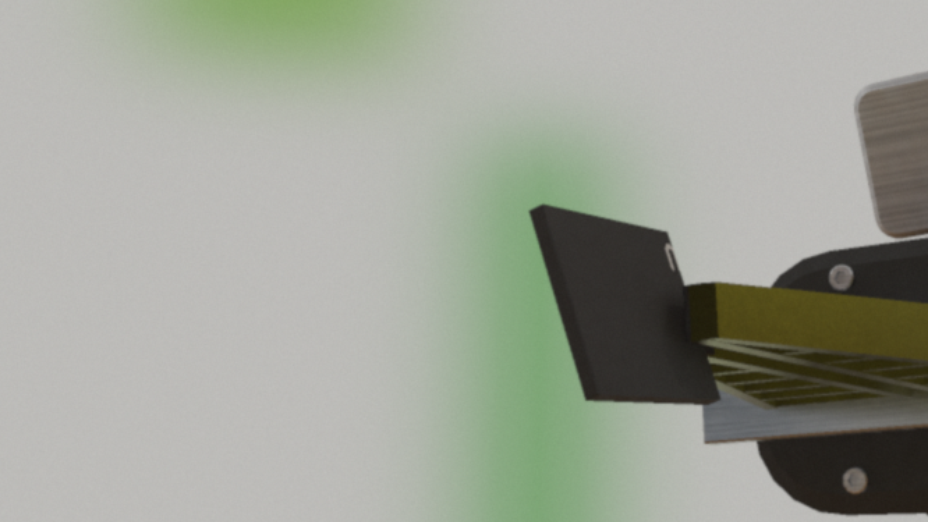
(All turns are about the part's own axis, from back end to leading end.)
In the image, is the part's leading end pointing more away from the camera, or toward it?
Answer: Toward

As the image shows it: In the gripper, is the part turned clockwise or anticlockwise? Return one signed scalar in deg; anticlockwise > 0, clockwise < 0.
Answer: 15.0

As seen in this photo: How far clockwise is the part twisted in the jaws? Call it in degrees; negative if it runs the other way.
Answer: -15.0
